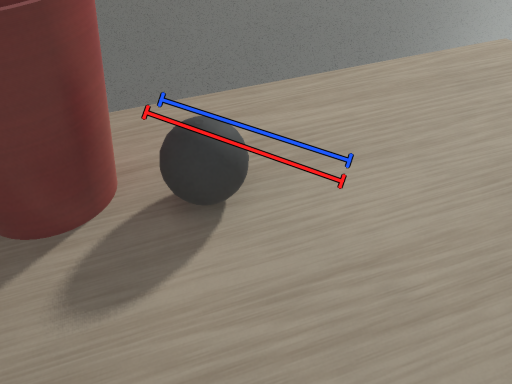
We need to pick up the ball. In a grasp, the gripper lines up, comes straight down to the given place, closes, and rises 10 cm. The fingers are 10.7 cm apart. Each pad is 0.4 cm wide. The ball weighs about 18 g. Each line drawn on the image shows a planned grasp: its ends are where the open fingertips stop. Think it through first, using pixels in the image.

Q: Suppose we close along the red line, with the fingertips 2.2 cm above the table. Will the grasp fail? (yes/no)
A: Open fingertips: (145, 112) and (342, 181)
Way in: clear.
The fingers overlap it by 1.2 cm from their tips.
They meet a corner or a slope.
That's too steep for friction to hold.
Answer: yes
